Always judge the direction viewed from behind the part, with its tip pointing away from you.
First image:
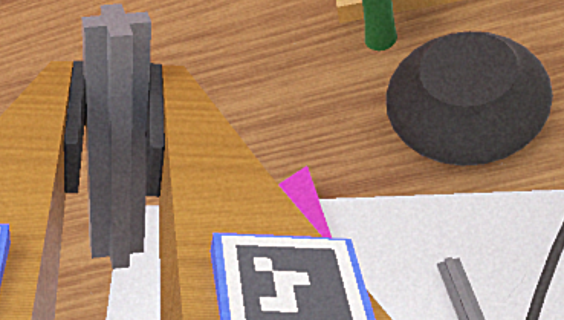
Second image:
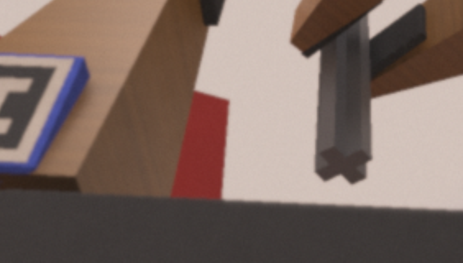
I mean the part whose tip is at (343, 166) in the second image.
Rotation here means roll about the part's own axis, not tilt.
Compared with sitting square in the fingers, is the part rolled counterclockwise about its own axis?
yes
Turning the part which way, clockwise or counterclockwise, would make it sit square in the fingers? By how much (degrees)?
clockwise, 11°
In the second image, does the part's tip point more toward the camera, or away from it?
toward
